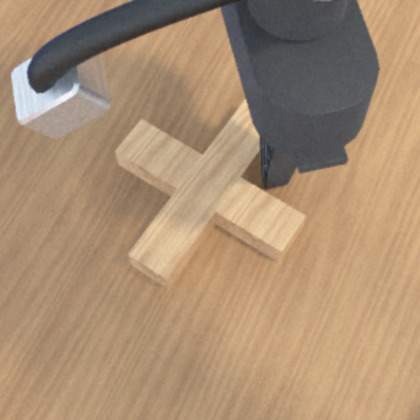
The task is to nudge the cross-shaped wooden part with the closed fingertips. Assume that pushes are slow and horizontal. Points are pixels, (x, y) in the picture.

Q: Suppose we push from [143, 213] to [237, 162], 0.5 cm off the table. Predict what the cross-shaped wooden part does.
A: It slides, and turns clockwise by about 30° (seen from above).
